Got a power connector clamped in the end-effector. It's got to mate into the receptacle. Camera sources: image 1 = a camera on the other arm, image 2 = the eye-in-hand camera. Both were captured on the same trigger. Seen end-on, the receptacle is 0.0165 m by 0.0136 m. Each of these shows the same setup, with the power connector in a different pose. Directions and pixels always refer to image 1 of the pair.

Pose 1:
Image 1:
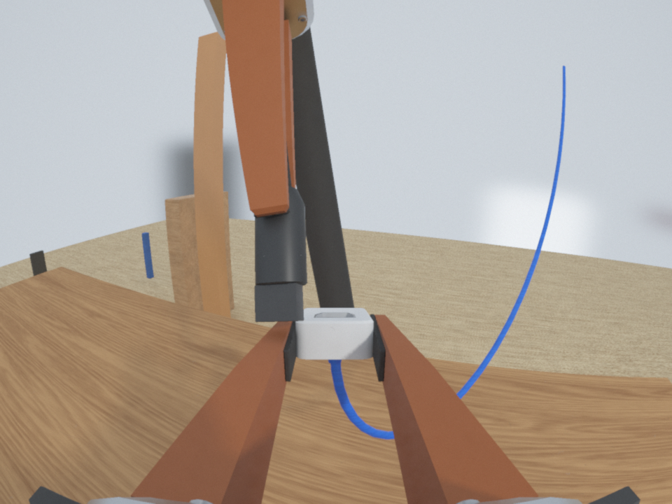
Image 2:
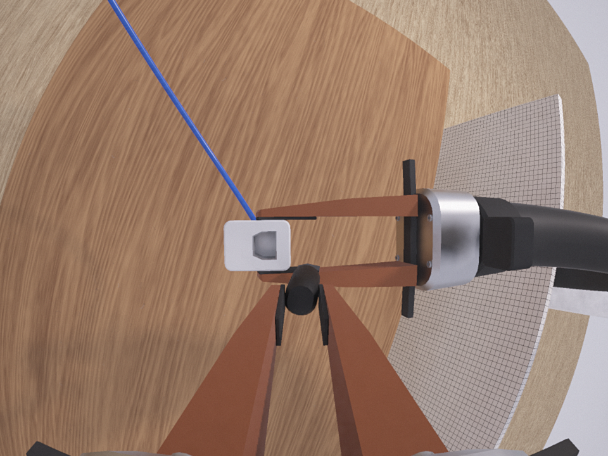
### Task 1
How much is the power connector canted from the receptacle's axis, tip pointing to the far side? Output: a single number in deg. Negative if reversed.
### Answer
-9
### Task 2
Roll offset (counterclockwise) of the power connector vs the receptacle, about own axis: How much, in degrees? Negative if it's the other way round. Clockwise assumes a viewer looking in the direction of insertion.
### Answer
-12
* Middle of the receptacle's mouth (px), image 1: (334, 315)
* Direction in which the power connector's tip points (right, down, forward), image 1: [0.05, 0.98, -0.18]

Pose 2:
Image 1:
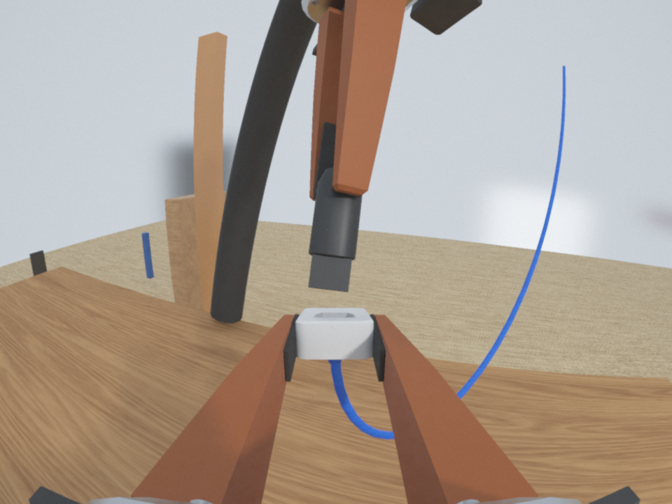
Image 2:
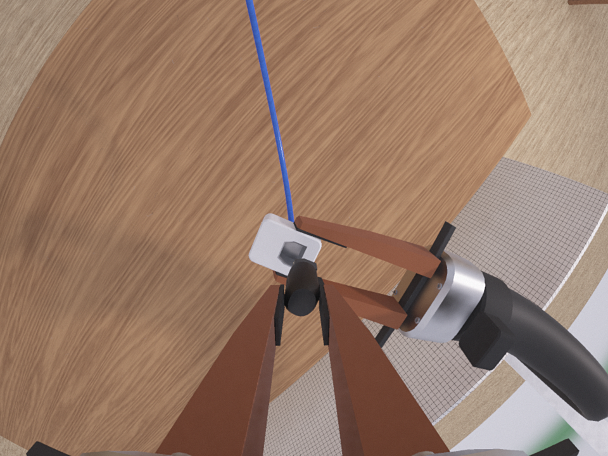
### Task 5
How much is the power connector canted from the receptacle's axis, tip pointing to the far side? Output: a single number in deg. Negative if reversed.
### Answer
-3
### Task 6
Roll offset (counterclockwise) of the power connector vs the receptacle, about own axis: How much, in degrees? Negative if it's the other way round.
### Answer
2
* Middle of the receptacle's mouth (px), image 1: (334, 315)
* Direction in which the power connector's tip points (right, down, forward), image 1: [-0.12, 0.99, -0.08]

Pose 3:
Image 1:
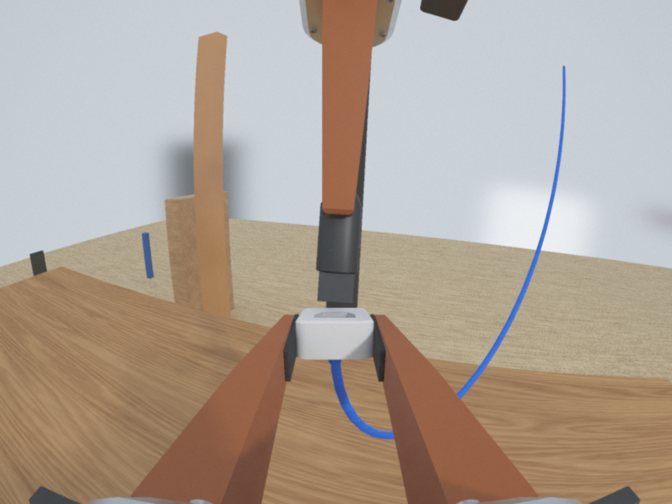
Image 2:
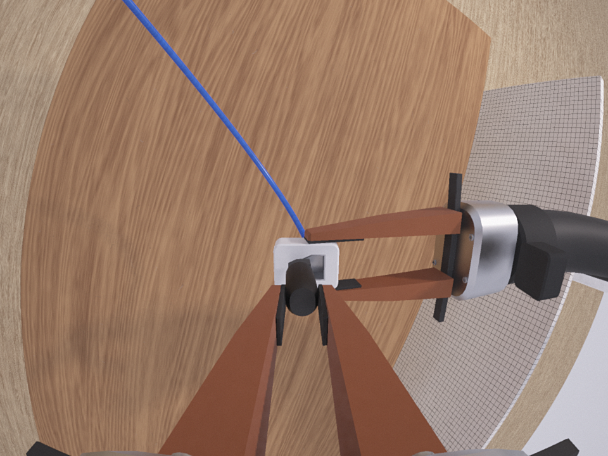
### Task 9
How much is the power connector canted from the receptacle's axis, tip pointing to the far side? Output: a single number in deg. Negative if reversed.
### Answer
2
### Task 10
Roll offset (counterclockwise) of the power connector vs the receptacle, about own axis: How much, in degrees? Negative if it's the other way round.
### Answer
0
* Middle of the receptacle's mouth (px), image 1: (334, 315)
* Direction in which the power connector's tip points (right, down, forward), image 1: [-0.07, 1.00, 0.02]

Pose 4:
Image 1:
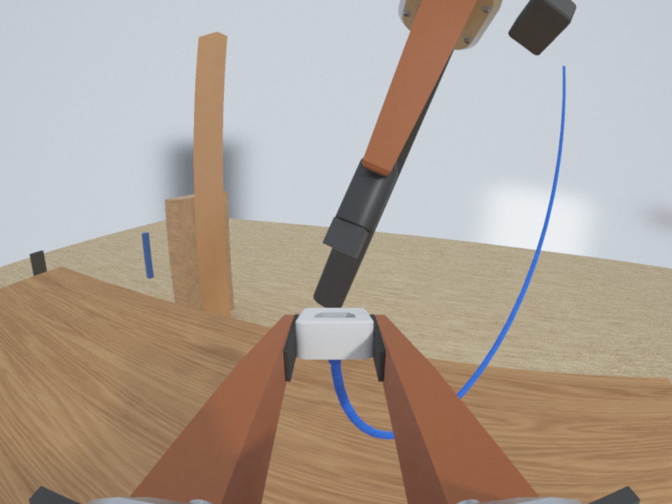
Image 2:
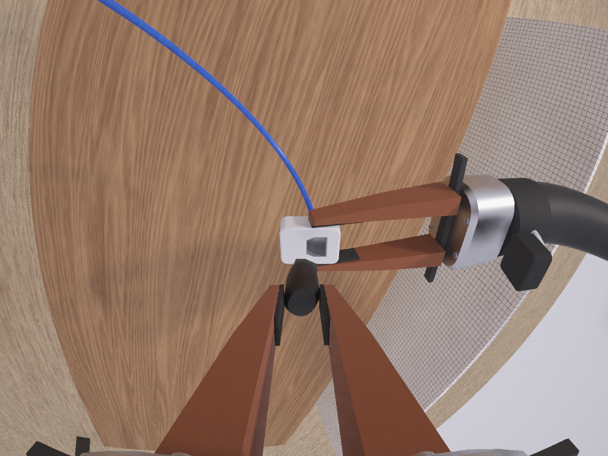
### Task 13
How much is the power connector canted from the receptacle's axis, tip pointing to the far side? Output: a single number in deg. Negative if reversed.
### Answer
0
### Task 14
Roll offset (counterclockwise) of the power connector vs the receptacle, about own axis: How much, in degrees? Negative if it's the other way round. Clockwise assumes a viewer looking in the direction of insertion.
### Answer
-25
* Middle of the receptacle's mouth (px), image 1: (334, 315)
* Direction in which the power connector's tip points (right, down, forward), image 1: [-0.40, 0.91, -0.01]

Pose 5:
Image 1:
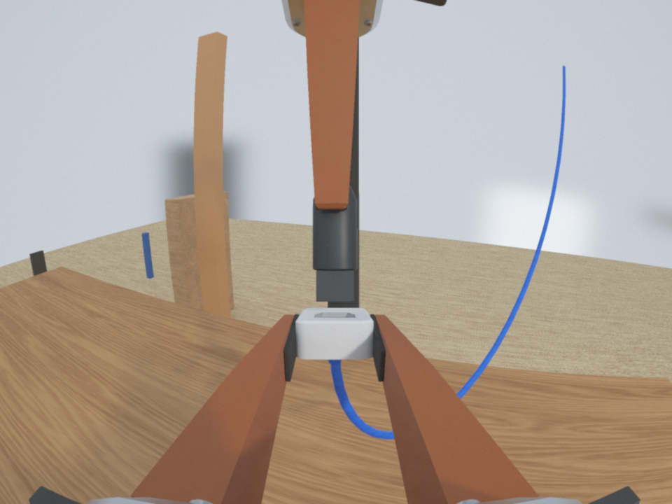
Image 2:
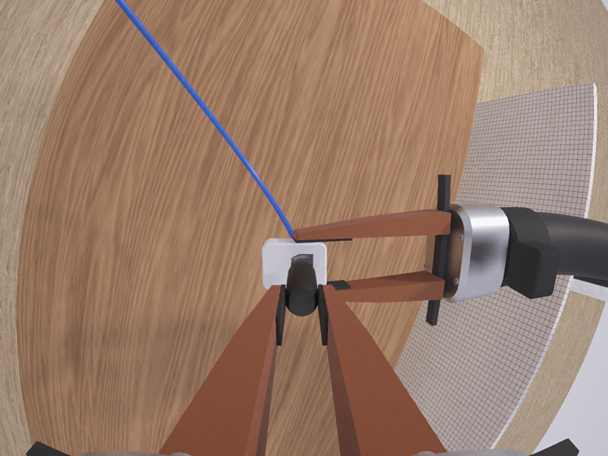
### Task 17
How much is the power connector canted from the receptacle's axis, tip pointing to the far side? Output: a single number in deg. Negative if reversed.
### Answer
0
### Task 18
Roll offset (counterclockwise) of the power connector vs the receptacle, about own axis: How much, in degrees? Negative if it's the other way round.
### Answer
0
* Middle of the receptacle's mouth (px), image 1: (334, 315)
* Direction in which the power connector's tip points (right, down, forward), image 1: [0.00, 1.00, -0.03]

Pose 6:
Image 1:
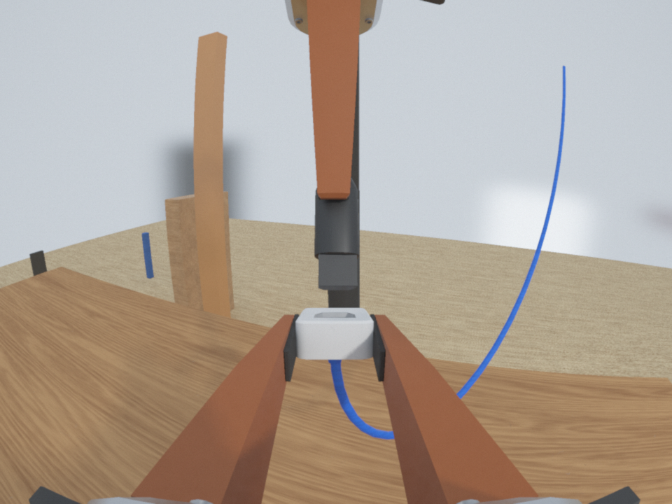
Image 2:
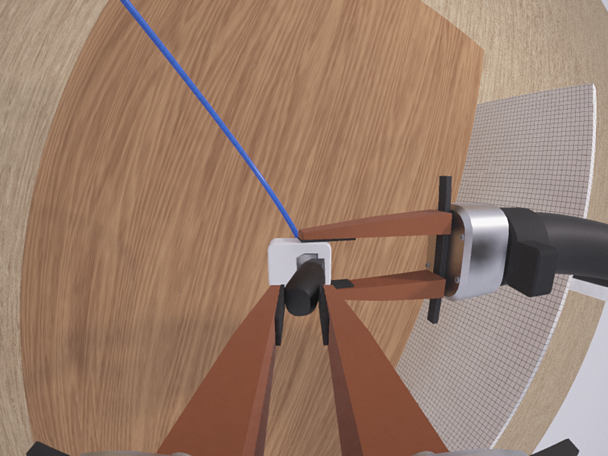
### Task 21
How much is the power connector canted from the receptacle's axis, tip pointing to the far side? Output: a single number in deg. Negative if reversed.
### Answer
-12
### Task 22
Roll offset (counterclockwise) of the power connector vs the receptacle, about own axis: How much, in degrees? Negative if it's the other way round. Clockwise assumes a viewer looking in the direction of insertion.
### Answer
3
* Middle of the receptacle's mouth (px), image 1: (334, 315)
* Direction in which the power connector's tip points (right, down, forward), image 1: [0.00, 0.97, -0.23]
